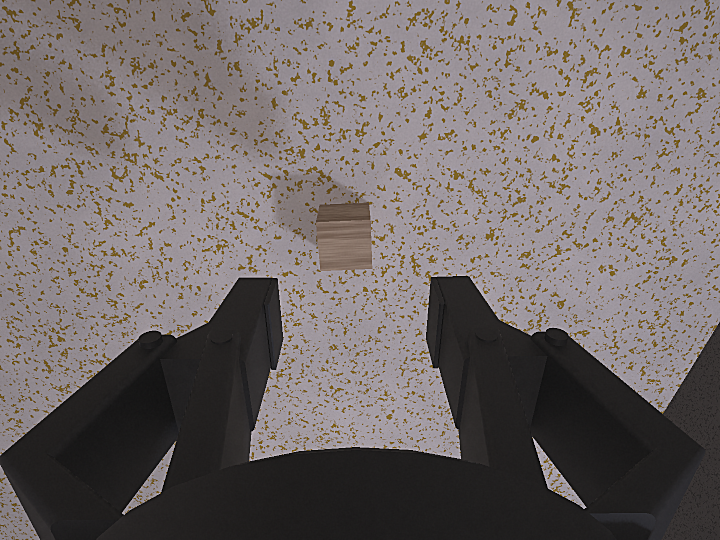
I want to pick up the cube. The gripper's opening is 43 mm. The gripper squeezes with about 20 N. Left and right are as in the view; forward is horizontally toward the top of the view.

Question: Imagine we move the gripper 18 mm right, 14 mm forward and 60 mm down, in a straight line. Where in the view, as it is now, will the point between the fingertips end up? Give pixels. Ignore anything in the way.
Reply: (399, 199)

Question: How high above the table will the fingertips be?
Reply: 3 mm

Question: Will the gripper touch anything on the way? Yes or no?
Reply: Yes

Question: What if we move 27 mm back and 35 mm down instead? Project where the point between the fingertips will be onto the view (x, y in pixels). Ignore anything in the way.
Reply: (354, 320)

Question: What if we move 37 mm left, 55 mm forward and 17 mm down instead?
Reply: (214, 102)

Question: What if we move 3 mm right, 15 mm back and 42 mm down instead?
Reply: (361, 285)

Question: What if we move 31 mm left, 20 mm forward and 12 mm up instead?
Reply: (230, 268)

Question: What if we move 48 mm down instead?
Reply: (354, 243)

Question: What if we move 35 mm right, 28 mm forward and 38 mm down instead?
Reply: (456, 180)

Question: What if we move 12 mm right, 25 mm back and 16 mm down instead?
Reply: (389, 345)

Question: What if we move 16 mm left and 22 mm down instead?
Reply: (307, 274)
